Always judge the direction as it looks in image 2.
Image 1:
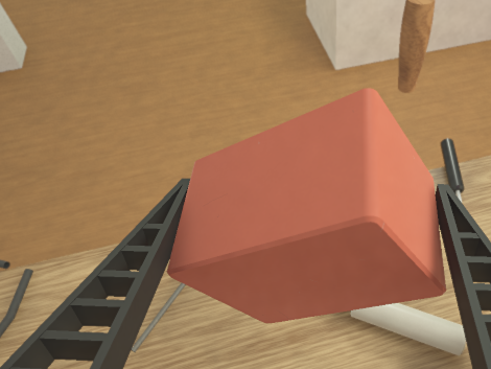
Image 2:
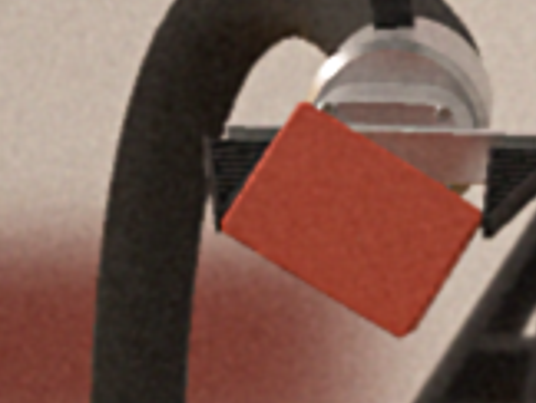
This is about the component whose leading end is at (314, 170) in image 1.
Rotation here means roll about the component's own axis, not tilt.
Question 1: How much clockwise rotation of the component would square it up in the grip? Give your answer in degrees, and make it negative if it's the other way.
-31
